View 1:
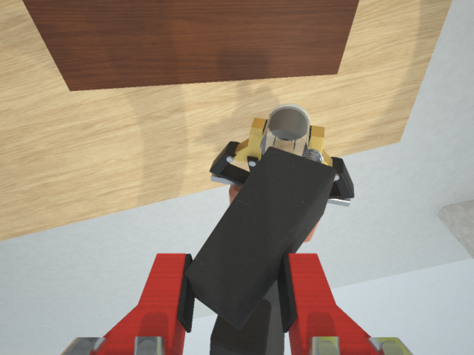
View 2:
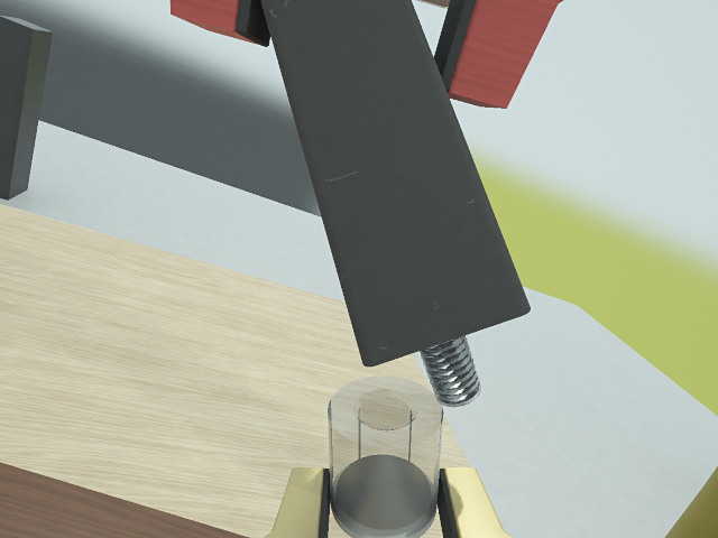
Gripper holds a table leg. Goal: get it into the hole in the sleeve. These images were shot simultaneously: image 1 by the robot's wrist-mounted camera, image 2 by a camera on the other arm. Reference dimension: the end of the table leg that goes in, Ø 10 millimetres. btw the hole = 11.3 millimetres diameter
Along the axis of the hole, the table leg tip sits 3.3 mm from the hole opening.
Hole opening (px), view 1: (283, 148)
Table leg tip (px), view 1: (313, 156)
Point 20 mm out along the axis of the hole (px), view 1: (277, 175)
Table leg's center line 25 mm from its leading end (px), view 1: (292, 188)
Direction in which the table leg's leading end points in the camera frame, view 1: [0.56, -0.59, 0.58]
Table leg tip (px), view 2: (458, 392)
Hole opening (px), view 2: (385, 408)
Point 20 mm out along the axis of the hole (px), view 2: (386, 322)
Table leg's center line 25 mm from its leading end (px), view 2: (424, 287)
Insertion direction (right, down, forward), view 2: [0.00, 0.94, 0.34]
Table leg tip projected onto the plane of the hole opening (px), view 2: (457, 405)
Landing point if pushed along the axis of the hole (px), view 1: (314, 152)
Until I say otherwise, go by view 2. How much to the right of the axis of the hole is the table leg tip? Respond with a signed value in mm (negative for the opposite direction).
15.0
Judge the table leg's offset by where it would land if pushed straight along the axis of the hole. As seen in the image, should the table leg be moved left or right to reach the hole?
Left
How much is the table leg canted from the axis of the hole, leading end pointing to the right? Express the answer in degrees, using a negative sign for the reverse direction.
19
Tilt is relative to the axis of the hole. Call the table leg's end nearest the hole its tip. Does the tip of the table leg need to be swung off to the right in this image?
No.
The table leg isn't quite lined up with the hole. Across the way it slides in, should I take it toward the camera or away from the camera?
toward
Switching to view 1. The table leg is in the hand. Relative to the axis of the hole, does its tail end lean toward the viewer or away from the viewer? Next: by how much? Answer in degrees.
2° toward
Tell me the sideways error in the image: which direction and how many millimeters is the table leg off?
Right, 15.3 mm
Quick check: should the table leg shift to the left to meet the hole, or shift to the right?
It should shift to the left.
